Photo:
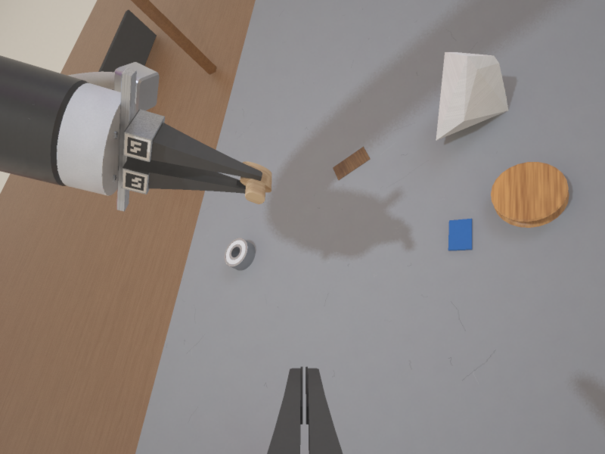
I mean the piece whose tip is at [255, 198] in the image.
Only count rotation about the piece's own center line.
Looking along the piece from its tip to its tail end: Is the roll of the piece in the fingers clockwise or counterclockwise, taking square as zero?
clockwise
